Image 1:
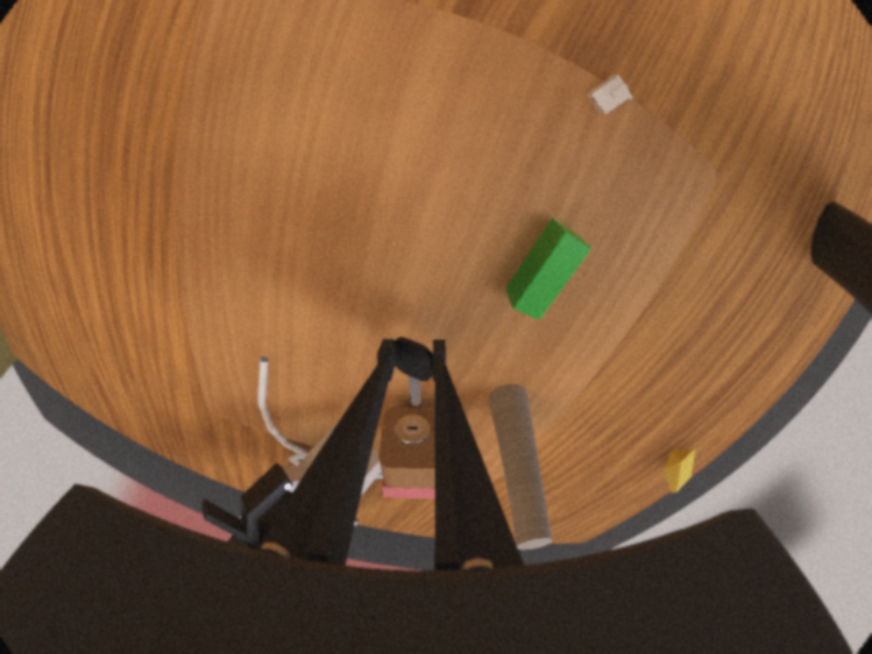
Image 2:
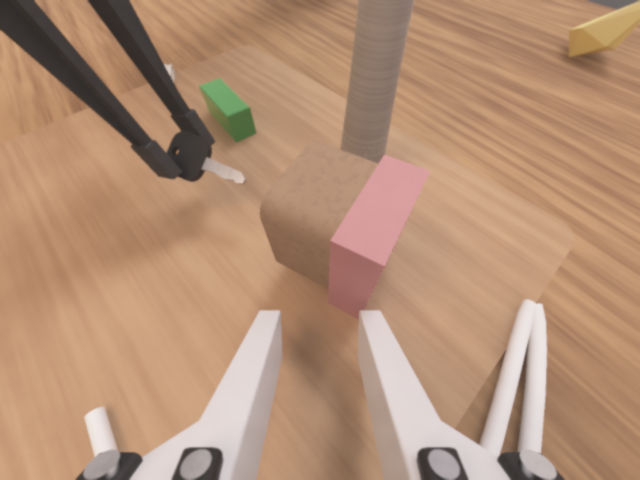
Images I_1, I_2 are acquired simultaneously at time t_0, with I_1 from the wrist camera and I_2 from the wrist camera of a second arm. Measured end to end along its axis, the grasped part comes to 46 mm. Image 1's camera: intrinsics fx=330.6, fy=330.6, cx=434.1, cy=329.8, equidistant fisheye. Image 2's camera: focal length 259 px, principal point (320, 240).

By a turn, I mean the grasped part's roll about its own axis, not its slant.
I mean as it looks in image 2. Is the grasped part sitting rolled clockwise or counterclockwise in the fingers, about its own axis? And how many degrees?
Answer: Counterclockwise, 29.5°
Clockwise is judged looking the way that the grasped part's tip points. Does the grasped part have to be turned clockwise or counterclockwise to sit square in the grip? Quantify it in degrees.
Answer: Counterclockwise, 29.5°
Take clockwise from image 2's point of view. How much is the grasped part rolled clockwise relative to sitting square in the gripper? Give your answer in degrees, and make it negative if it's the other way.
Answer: -29.5
